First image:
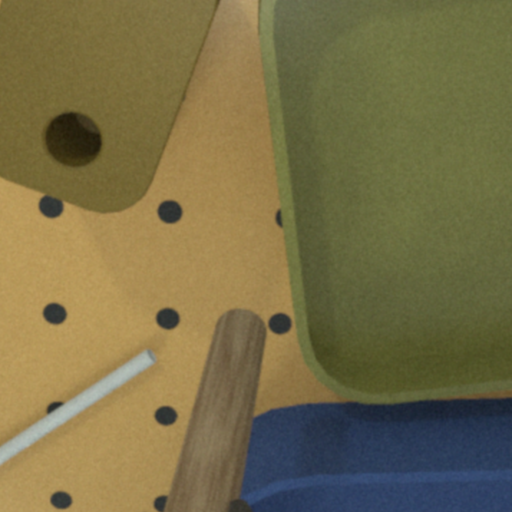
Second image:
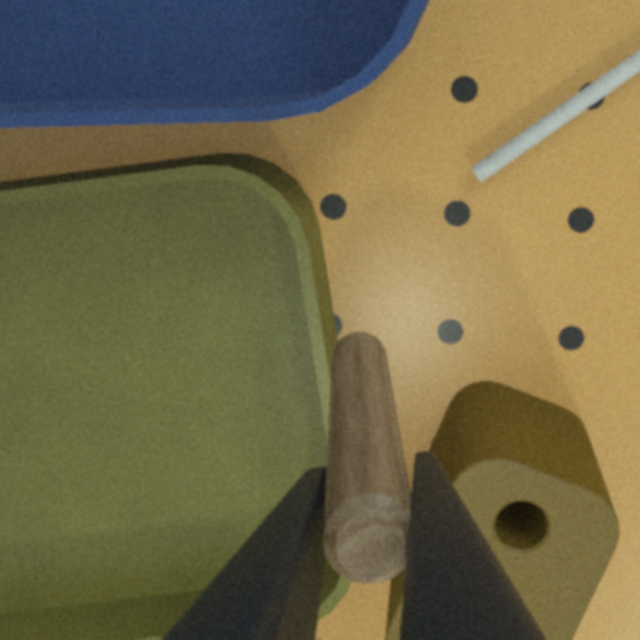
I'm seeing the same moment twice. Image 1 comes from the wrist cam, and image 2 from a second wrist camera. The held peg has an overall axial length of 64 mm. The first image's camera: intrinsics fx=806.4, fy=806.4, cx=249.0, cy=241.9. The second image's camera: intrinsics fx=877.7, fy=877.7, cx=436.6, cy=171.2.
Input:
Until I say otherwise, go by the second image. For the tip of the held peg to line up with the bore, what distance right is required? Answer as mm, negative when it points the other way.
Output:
28.4
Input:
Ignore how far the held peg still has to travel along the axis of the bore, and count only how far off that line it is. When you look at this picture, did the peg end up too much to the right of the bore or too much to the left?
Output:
left
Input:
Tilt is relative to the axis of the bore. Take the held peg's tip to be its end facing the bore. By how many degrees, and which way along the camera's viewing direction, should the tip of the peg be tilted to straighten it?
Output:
5° toward the camera
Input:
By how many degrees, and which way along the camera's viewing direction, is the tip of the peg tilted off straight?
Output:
5° away from the camera
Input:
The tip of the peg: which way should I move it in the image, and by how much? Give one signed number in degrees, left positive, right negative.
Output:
-7°
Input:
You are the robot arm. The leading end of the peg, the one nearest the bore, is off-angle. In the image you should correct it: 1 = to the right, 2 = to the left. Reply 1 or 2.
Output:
1
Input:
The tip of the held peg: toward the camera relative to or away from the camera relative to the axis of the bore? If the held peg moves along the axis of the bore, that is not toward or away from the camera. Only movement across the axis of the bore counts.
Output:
toward
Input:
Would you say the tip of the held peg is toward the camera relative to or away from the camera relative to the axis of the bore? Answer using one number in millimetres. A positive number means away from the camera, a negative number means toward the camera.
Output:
-33.3
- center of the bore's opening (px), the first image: [72, 140]
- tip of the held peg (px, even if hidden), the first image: [241, 327]
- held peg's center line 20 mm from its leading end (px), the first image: [227, 393]
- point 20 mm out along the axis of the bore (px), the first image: [45, 172]
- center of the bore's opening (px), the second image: [521, 526]
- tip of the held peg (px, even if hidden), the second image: [359, 356]
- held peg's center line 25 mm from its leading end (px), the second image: [362, 407]
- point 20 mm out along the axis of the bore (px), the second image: [532, 598]
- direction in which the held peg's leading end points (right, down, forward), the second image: [-0.11, -0.08, 0.99]
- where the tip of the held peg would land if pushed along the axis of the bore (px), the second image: [360, 349]
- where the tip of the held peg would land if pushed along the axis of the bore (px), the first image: [241, 319]
